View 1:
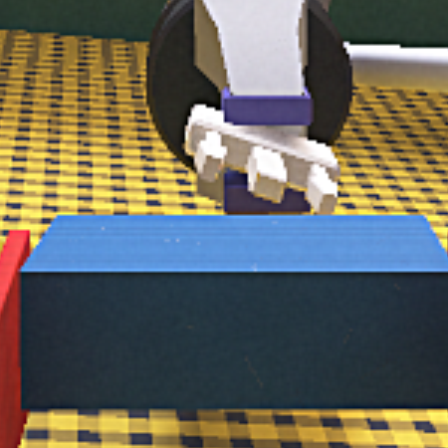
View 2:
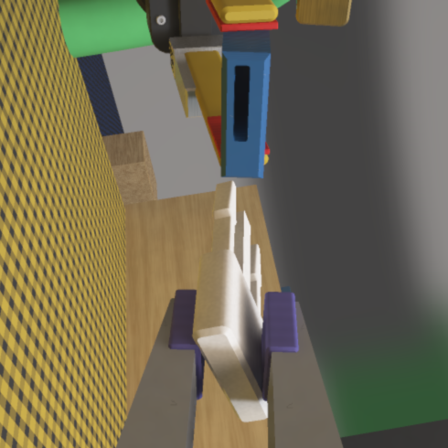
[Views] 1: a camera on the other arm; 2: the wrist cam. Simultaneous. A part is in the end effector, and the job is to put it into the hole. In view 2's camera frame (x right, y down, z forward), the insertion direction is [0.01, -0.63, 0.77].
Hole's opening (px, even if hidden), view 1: [289, 277]
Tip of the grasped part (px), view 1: [269, 187]
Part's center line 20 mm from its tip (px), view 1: [264, 166]
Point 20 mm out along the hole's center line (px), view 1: [285, 241]
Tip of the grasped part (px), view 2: [239, 219]
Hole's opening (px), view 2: [241, 105]
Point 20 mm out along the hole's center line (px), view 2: [240, 135]
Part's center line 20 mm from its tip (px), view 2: [237, 274]
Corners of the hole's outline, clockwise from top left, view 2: [234, 65], [250, 65], [247, 141], [232, 141]
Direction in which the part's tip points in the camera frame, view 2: [0.01, -0.66, 0.75]
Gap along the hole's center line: 59 mm
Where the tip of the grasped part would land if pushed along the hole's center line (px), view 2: [241, 110]
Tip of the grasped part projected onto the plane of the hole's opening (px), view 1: [274, 276]

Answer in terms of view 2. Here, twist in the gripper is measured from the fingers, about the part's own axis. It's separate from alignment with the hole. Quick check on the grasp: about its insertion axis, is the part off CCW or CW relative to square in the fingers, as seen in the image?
CCW

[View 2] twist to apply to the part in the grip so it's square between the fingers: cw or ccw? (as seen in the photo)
cw

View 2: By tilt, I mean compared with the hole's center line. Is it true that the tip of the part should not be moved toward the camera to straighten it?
Yes

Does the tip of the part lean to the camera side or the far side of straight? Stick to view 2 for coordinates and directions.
It leans to the camera side, by 2°.

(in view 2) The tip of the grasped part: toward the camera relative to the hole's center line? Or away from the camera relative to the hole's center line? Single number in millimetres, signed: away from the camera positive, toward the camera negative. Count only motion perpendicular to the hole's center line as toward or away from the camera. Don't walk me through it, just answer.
2

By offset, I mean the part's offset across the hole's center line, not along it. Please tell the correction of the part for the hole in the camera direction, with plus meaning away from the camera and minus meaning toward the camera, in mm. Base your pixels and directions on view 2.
-2 mm

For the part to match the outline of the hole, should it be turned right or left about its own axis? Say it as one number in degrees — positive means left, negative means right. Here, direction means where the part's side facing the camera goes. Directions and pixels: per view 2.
-18

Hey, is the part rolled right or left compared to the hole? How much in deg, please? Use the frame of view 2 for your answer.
18 deg left
